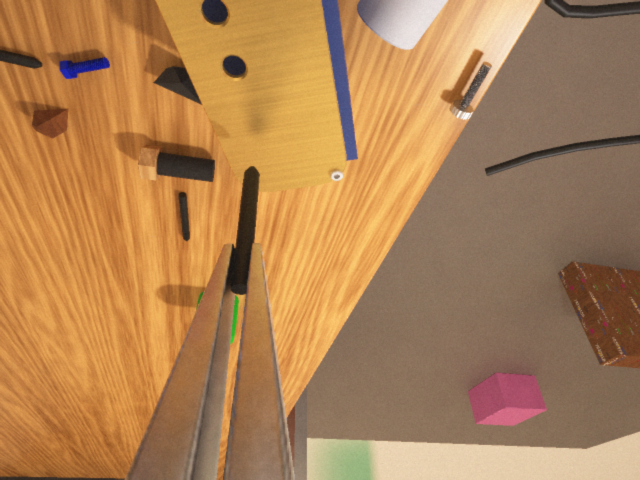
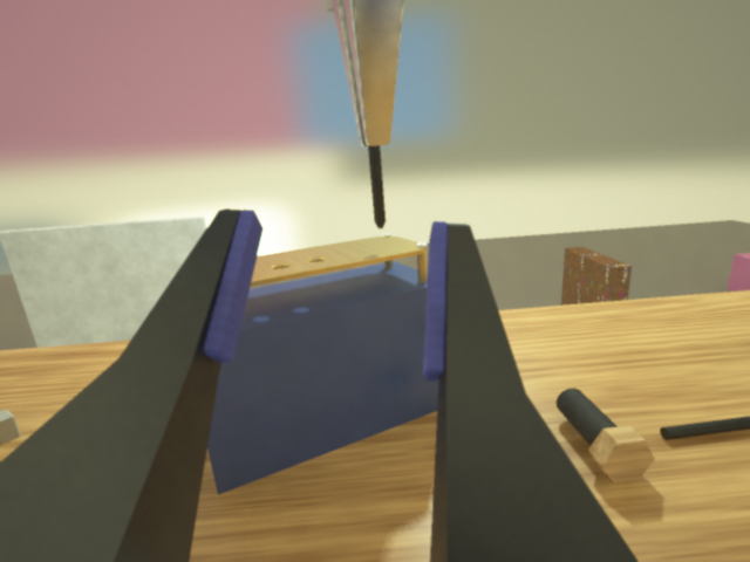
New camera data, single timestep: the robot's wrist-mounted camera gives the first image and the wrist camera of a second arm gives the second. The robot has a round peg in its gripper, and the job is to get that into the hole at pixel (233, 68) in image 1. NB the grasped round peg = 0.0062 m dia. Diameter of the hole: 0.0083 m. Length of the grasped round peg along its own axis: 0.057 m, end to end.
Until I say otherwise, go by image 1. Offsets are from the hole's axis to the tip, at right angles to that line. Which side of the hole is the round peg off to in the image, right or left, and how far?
Right, 12 mm
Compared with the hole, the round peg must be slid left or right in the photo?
Left
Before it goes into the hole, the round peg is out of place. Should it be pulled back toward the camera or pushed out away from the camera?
Pulled back
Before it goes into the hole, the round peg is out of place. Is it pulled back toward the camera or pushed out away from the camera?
Pushed out
